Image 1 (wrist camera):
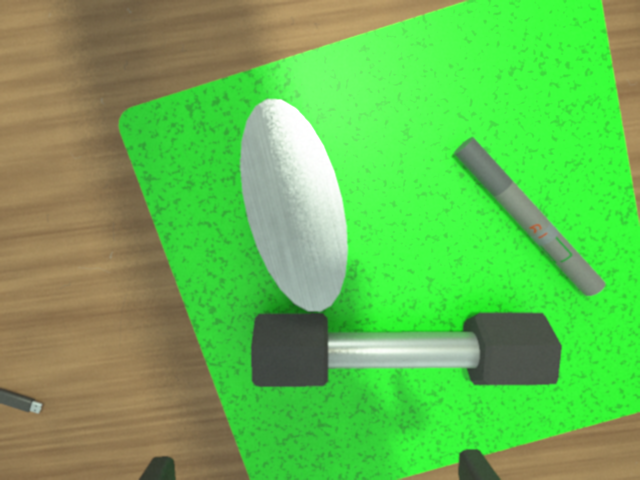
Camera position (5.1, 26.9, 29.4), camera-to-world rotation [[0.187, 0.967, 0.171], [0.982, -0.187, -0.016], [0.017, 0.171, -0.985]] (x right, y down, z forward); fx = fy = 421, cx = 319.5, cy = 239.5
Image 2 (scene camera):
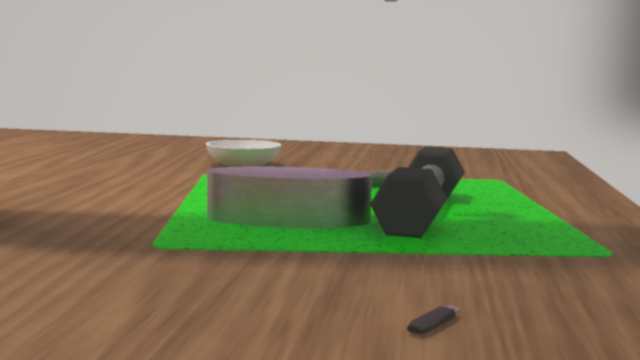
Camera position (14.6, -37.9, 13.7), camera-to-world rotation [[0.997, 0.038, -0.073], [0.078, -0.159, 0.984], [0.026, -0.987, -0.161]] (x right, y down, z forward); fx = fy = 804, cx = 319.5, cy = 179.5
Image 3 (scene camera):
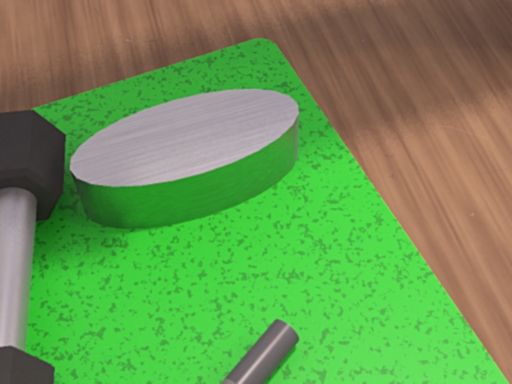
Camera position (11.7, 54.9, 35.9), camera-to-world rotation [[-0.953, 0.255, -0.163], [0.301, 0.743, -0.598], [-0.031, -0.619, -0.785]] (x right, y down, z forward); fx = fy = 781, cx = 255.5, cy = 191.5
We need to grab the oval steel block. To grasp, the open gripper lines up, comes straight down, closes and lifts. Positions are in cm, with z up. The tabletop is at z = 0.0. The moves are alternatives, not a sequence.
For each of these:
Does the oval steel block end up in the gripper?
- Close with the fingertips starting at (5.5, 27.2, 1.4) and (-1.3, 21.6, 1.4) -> No.
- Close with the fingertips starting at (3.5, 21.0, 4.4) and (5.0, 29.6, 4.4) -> No.
